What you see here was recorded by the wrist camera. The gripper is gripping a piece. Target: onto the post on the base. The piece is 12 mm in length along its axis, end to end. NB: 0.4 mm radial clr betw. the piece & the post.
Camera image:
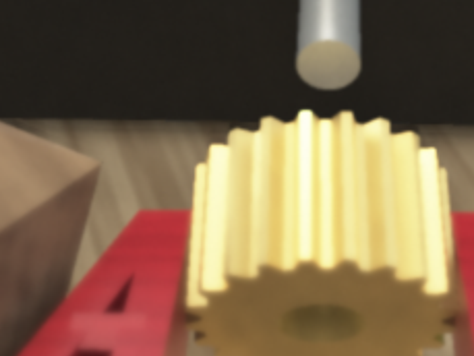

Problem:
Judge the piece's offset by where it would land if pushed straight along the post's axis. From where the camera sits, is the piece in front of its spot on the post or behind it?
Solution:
behind
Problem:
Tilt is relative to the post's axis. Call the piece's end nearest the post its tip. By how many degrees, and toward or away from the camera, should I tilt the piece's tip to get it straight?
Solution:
13 degrees, away from the camera.
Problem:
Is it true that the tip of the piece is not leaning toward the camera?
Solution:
No
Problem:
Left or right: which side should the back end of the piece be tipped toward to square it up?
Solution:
Left
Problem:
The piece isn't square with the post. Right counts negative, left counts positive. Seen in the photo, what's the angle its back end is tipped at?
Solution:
-2°
